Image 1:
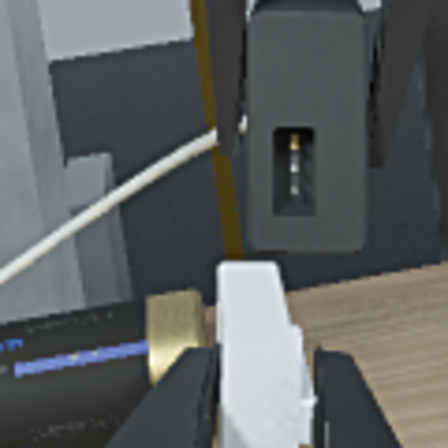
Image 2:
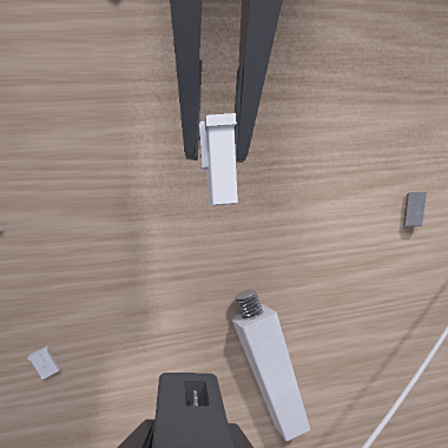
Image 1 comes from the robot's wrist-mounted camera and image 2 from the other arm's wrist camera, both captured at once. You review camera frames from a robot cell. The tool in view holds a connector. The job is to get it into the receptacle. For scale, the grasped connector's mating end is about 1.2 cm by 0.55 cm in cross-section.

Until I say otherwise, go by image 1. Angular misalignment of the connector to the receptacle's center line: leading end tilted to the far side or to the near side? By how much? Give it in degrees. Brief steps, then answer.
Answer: Leading end at [246, 326]
10 mm back along its center line: [253, 377]
If it were straight, that would be at [239, 378]
The difference has a component of 2.2 px to the near side
At about 11.76 px/mm, that's 2.2 / 11.76 = 0.2 mm
Its back end leans asin(0.2 / 10) = 1° that way, so its leading end points to the far side
Answer: 1° to the far side
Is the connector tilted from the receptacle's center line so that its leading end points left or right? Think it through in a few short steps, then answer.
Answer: Leading end at [246, 326]
10 mm back along its center line: [253, 377]
If it were straight, that would be at [239, 378]
The difference has a component of 14.2 px right
At about 11.93 px/mm, that's 14.2 / 11.93 = 1.2 mm
Its back end leans asin(1.2 / 10) = 7° that way, so its leading end points left
Answer: left
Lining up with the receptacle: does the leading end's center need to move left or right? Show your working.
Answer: Leading end at [246, 326], receptacle at [294, 172]
Gap along the axis ≈ 48.0 mm
Pushed straight in, it lands at [266, 171]
Its miss has a component of 27.9 px left
Scale that way ≈ 7.32 px/mm
Offset = 27.9 / 7.32 = 3.8 mm
Answer: right
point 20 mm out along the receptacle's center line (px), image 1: [292, 223]
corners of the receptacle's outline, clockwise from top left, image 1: [272, 127], [315, 127], [316, 217], [273, 217]
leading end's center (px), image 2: [222, 204]
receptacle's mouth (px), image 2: [196, 392]
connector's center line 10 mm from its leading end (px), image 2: [219, 159]
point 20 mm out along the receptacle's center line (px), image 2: [200, 319]
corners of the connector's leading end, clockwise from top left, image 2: [208, 205], [230, 203], [238, 203], [212, 205]
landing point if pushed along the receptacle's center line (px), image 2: [211, 392]
